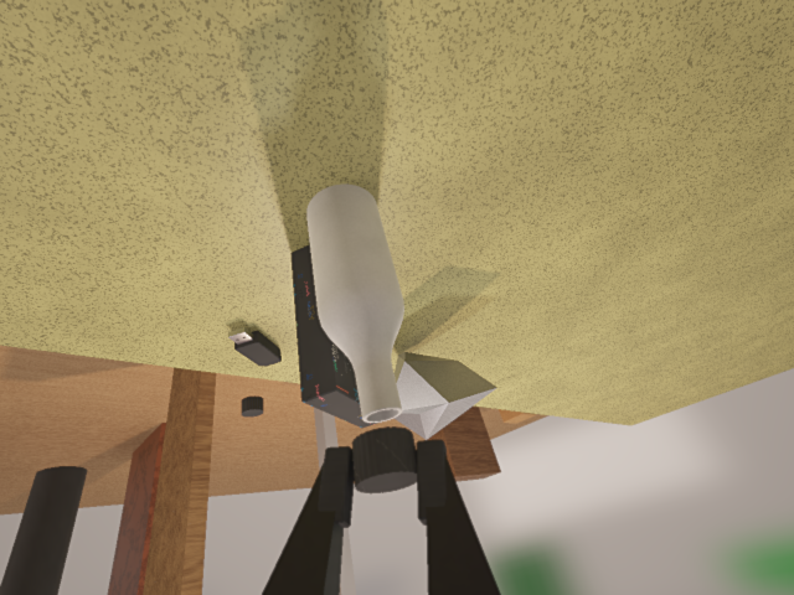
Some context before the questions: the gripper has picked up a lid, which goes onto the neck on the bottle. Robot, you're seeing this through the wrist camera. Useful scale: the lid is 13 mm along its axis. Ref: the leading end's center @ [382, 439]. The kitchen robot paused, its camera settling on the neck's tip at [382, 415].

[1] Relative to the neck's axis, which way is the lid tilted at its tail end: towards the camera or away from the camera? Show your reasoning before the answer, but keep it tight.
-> Leading end at [382, 439]
10 mm back along its center line: [386, 471]
If it were straight, that would be at [389, 472]
The difference has a component of 0.7 px towards the camera
At about 0.58 px/mm, that's 0.7 / 0.58 = 1.2 mm
Its tail end leans asin(1.2 / 10) = 7° that way, so its leading end points away from the camera
So: Towards
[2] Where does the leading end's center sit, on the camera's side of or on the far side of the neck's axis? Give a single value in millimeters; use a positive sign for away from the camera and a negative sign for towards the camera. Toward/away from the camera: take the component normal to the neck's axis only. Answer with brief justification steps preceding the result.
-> Leading end at [382, 439], neck at [382, 415]
Gap along the axis ≈ 9.9 mm
Pushed straight on, it lands at [377, 410]
Its miss has a component of 6.7 px towards the camera
Scale that way ≈ 0.89 px/mm
Offset = 6.7 / 0.89 = 7.5 mm
So: -7.5
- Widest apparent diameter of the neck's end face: 41 px
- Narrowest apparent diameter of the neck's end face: 12 px
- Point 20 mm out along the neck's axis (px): [394, 475]
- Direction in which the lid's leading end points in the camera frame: [-0.15, -0.74, 0.66]
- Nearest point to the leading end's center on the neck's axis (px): [388, 443]
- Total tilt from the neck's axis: 8°
